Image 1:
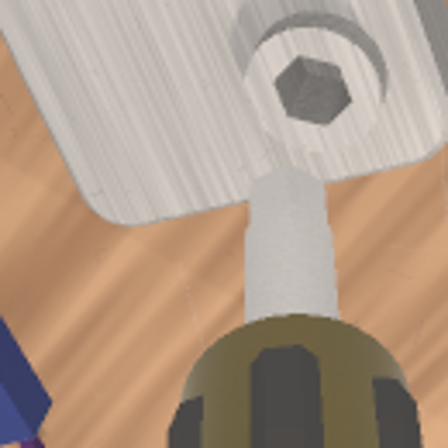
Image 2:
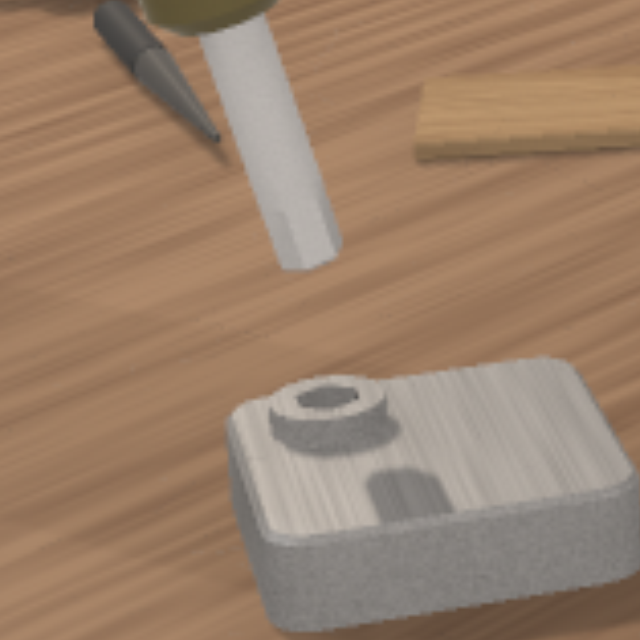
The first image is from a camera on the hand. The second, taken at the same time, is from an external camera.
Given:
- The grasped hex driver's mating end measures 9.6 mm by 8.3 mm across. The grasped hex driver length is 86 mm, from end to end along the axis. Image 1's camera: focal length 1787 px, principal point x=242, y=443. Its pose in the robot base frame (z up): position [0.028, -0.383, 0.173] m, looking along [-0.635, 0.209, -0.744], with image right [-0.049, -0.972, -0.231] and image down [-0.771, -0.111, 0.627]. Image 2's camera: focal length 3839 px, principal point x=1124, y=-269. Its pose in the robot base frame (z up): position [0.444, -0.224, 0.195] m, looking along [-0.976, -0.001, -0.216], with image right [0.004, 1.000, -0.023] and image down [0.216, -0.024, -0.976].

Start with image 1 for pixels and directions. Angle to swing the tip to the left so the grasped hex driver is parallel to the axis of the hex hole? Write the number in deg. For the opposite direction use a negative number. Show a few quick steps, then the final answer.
Tip at x=286, y=198
30 mm back along its center line: x=292, y=342
If it were straight, that would be at x=222, y=356
The difference has a component of 59.2 px to the right
At about 10.07 px/mm, that's 59.2 / 10.07 = 5.9 mm
Its tail end leans asin(5.9 / 30) = 11° that way, so its tip points to the left
=> -11
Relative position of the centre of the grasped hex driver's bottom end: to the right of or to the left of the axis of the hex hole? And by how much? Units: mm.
right, 1.9 mm
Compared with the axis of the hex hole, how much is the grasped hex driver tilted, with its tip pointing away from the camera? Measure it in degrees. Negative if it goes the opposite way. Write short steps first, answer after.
Tip at x=286, y=198
30 mm back along its center line: x=292, y=342
If it were straight, that would be at x=222, y=356
The difference has a component of 33.6 px nearer to the camera
At about 7.85 px/mm, that's 33.6 / 7.85 = 4.3 mm
Its tail end leans asin(4.3 / 30) = 8° that way, so its tip points further from the camera
=> 8
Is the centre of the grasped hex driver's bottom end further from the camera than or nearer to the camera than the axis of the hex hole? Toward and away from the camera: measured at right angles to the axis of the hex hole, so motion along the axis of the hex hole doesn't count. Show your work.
Image 1: tip at x=286, y=198, hex hole at x=312, y=91
Image 2: tip at x=314, y=259, hex hole at x=327, y=397
Let g be the gap along the axis, d the offset away from image 1's camera, and s the offset to the right in image 1
s ≈ 1.9 mm
In image 1 it looks 12.0 mm out along the axis: 0.51 g + 0.86 d - 0.01 s = 12.0
In image 2 it looks 19.7 mm out along the axis: 0.93 g + 0.3 d + 0.2 s = 19.7
Solving: g = 20.1 mm, d = 2.0 mm
=> further
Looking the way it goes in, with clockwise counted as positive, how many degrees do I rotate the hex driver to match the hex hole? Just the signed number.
-22
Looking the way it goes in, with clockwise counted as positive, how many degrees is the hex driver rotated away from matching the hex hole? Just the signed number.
+22
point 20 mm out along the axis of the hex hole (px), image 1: x=276, y=177
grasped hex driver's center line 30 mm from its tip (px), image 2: x=247, y=70
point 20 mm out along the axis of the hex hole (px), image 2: x=318, y=266
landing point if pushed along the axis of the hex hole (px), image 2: x=323, y=390
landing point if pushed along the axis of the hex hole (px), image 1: x=321, y=111
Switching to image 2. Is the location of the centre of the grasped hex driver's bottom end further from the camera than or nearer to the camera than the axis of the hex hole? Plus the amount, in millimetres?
further, 2.7 mm
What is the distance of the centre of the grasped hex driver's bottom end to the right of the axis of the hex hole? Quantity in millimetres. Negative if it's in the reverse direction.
-0.5
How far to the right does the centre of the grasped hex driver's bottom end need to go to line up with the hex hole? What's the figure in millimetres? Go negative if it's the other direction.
0.5
